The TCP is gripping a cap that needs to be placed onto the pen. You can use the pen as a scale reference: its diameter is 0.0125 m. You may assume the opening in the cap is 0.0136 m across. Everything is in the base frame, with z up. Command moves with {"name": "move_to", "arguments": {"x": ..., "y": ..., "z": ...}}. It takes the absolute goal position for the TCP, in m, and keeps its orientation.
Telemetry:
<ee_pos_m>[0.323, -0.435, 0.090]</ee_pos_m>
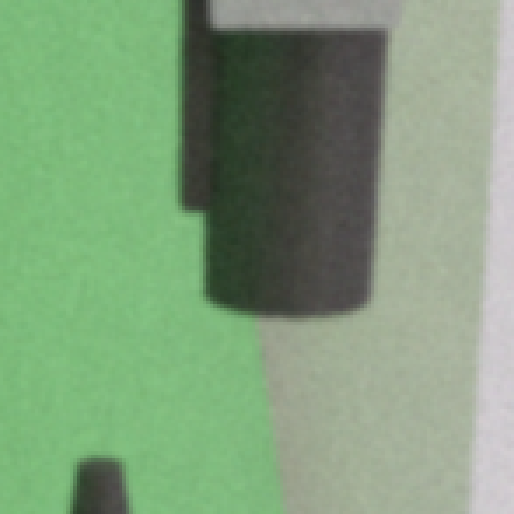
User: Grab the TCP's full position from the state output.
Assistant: [0.323, -0.435, 0.090]

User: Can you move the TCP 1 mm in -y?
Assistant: {"name": "move_to", "arguments": {"x": 0.323, "y": -0.436, "z": 0.090}}
